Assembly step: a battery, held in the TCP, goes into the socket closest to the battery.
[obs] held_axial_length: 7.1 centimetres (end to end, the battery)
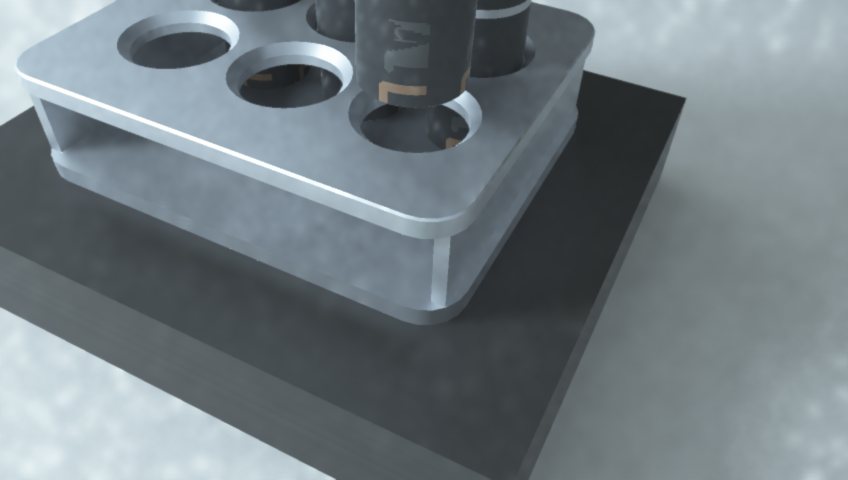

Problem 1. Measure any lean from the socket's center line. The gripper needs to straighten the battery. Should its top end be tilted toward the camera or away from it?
toward

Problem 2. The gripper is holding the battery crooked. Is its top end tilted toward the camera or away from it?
away

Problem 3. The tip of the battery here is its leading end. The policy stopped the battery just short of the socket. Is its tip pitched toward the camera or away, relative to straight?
Its tip is pitched toward the camera.

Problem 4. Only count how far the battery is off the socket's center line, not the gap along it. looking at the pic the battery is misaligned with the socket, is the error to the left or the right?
to the left

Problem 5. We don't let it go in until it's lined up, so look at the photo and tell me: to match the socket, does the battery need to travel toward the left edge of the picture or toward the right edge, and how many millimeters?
Toward the right edge, 0.7 mm

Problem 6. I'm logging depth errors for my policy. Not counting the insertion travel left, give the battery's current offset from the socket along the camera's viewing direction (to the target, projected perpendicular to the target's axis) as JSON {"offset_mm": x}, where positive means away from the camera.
{"offset_mm": 0.6}

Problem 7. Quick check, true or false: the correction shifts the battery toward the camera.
True

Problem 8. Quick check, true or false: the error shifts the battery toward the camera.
False
